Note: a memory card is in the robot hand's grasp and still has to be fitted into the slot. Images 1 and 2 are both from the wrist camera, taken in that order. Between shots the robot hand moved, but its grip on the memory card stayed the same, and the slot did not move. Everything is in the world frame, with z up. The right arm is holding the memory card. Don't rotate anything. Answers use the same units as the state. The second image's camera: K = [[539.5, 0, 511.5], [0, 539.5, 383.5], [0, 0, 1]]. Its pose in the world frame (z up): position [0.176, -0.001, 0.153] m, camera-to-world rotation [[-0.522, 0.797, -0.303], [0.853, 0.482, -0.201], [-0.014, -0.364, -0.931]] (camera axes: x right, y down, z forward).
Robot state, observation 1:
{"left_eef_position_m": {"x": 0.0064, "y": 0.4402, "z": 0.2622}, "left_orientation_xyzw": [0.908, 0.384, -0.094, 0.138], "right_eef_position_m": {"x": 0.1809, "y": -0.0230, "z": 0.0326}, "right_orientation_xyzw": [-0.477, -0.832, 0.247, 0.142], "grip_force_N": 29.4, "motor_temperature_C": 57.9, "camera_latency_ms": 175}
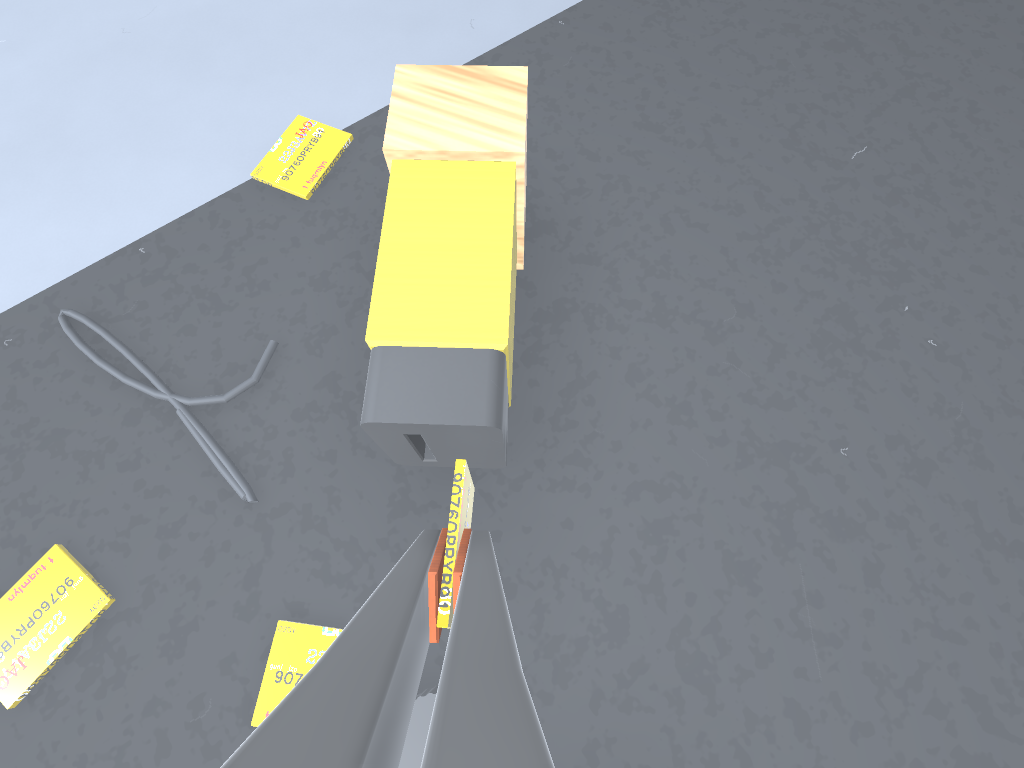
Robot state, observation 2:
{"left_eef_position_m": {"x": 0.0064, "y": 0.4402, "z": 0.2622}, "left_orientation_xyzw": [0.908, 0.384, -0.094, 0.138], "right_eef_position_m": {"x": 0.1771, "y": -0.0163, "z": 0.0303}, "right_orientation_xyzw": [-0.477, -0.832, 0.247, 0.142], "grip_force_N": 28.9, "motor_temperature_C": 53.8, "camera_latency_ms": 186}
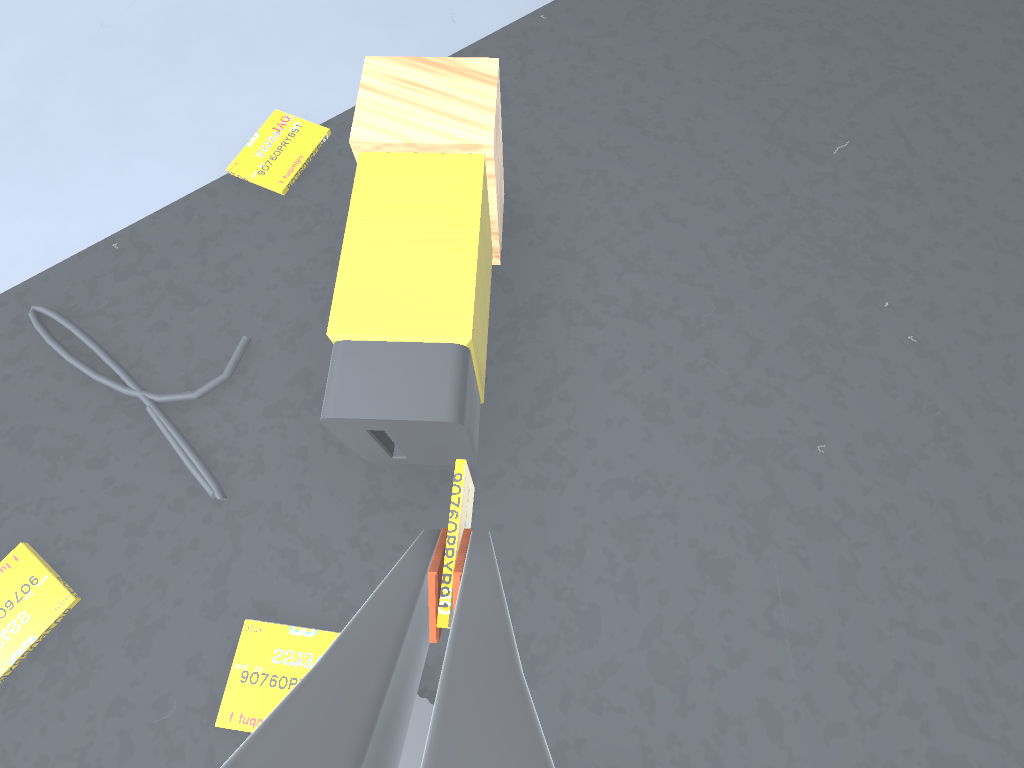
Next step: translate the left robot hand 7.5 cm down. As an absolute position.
{"x": 0.0064, "y": 0.4402, "z": 0.1872}
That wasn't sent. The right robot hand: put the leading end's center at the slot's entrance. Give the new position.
{"x": 0.1806, "y": -0.0367, "z": 0.0268}
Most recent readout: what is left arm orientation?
[0.908, 0.384, -0.094, 0.138]
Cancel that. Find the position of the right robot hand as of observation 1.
{"x": 0.1809, "y": -0.0230, "z": 0.0326}
